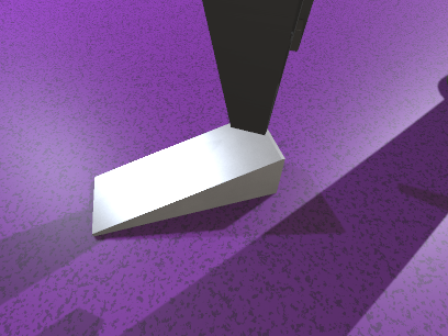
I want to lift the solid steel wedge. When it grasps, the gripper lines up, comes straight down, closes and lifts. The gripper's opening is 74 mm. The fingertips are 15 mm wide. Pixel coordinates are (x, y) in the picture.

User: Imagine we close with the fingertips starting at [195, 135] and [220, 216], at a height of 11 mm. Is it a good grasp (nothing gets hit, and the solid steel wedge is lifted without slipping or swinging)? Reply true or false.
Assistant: true
